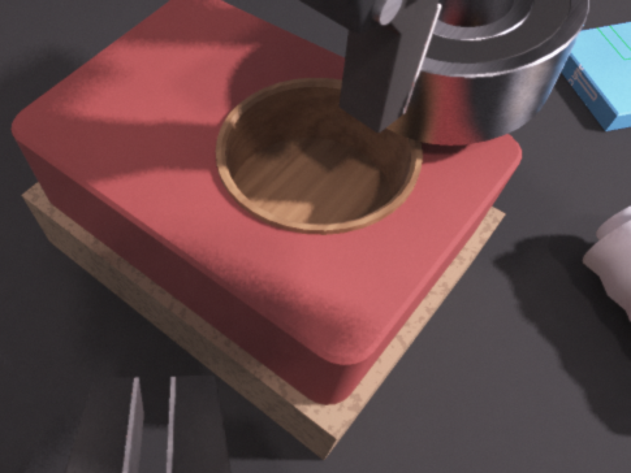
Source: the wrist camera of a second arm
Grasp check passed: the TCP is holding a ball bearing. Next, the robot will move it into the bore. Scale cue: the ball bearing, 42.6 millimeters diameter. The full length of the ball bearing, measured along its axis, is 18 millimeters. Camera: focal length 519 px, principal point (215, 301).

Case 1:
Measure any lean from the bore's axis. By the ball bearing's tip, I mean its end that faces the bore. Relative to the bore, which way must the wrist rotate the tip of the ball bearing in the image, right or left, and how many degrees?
Left, 6 degrees
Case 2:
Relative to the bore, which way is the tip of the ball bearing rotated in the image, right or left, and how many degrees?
Right, 6 degrees
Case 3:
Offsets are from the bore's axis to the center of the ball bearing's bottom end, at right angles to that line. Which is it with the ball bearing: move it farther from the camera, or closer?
Move it closer to the camera, 24.4 mm.
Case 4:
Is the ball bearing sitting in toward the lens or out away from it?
out
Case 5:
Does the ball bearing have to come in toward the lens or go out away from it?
in
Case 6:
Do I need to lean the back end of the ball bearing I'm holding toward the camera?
No.
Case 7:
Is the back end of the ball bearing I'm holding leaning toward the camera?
Yes.
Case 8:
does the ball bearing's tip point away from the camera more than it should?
yes
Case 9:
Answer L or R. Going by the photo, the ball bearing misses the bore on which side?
R
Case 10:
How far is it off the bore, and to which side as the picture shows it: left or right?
24.7 mm to the right
